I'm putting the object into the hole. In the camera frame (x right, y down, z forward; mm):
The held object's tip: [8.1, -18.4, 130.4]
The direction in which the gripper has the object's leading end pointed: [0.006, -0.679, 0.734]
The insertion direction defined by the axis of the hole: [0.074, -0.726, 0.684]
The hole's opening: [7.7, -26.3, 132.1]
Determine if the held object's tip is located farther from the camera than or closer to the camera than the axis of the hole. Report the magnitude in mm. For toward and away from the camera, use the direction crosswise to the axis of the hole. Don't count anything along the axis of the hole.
4 mm farther
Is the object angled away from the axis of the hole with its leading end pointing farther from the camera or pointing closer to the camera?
farther
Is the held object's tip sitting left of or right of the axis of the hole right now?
right
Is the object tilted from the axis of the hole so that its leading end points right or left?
left
